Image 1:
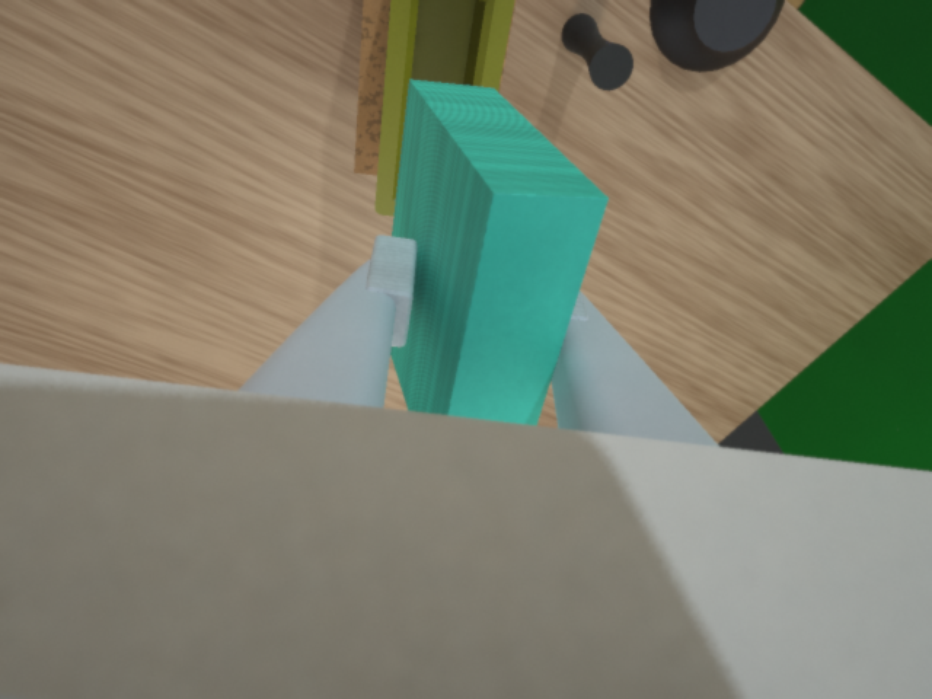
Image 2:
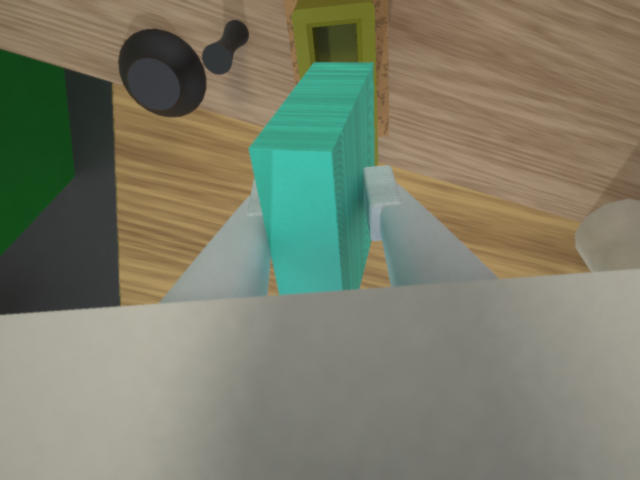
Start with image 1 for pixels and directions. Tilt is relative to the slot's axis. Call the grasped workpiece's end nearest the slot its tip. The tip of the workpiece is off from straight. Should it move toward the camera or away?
away
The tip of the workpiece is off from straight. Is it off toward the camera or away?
toward
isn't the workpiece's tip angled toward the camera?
yes
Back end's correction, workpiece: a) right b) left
b
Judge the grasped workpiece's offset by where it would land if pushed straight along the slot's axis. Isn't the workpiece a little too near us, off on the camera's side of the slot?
No
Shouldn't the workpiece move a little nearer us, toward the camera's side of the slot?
Yes
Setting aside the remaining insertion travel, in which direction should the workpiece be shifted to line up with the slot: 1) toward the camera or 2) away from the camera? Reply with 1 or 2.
1
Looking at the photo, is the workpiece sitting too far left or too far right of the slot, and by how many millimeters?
Too far left, 4.4 mm
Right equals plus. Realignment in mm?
4.4 mm
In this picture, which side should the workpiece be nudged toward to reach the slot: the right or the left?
It should be nudged toward the right.
